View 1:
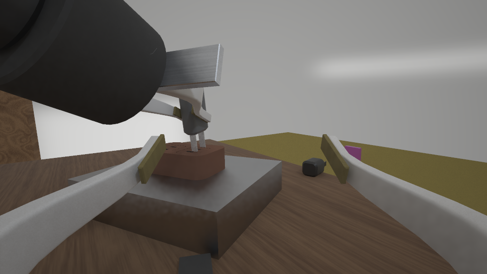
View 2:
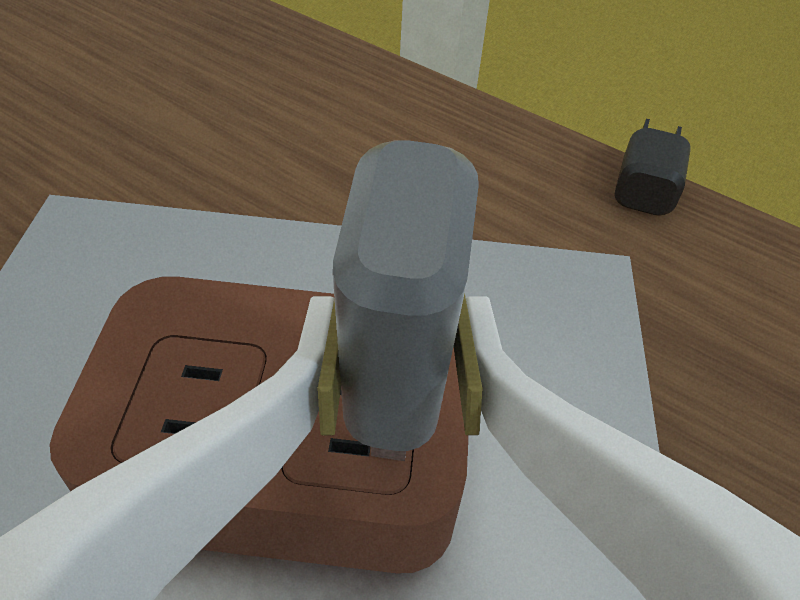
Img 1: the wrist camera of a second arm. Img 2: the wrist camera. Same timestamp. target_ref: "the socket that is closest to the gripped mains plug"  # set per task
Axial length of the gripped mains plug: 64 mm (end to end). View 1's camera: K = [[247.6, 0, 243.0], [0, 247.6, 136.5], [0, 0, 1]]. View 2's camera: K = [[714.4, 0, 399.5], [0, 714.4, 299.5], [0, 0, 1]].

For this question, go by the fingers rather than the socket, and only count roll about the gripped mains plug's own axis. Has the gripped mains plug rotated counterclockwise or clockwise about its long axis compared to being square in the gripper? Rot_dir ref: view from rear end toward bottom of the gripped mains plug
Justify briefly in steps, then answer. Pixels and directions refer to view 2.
Across its bottom, its midline runs from [377, 421] to [409, 426]
Square in the fingers, that would run from [377, 423] to [410, 424]
So it's rolled about 8° clockwise
Answer: clockwise

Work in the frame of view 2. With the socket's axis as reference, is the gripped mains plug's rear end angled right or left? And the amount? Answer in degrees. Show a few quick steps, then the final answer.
Bottom at [393, 423]
50 mm back along its center line: [404, 274]
If it were straight, that would be at [408, 234]
The difference has a component of 3.2 px left
At about 7.45 px/mm, that's 3.2 / 7.45 = 0.4 mm
Its rear end leans asin(0.4 / 50) = 0° that way
Answer: 0 degrees

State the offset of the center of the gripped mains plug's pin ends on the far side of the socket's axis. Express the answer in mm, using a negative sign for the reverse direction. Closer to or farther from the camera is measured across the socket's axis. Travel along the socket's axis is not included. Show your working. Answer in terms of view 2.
View 2: bottom at [393, 423], socket at [354, 418]
View 1: bottom at [199, 149], socket at [193, 150]
Let g be the gap along the axis, d the offset away from view 2's camera, and s the offset to the right in view 2
s ≈ 7.5 mm
In view 2 it looks -1.2 mm out along the axis: 0.52 g + 0.85 d - 0.04 s = -1.2
In view 1 it looks 0.7 mm out along the axis: 0.98 g + 0.17 d - 0.11 s = 0.7
Solving: g = 1.9 mm, d = -2.2 mm
Answer: -2.2

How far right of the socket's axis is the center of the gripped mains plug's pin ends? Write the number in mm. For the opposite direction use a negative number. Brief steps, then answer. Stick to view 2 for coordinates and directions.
Bottom at [393, 423], socket at [354, 418]
Gap along the axis ≈ 2.0 mm
Pushed straight in, it lands at [393, 429]
Its miss has a component of 38.9 px right
Scale that way ≈ 5.18 px/mm
Offset = 38.9 / 5.18 = 7.5 mm
Answer: 7.5

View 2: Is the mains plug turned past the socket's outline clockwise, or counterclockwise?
clockwise

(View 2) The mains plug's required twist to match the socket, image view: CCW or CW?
CCW

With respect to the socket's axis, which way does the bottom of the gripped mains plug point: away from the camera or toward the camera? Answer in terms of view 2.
away

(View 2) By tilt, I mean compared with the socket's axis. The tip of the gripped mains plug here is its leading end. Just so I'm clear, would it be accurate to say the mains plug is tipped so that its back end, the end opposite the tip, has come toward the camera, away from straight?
Yes
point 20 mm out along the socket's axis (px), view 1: [192, 130]
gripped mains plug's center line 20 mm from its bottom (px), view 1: [196, 129]
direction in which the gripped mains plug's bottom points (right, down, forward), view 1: [0.08, 0.96, 0.29]
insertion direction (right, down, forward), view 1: [0.02, 0.99, 0.16]
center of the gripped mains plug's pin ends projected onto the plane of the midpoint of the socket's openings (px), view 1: [199, 151]
